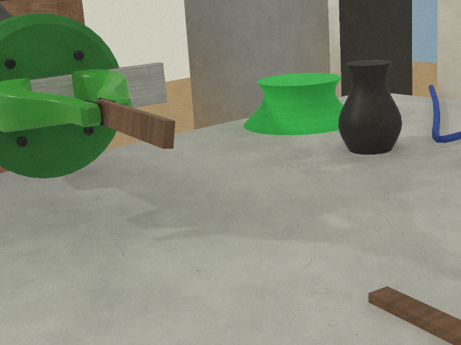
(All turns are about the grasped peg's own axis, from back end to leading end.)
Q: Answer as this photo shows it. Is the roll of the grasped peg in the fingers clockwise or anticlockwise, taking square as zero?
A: Clockwise

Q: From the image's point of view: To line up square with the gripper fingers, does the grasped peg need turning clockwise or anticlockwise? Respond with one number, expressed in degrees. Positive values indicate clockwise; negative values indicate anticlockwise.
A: -10

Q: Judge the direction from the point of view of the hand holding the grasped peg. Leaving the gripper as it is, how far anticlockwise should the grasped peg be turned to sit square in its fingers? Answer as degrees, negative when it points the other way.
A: -10

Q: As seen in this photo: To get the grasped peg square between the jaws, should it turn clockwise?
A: No
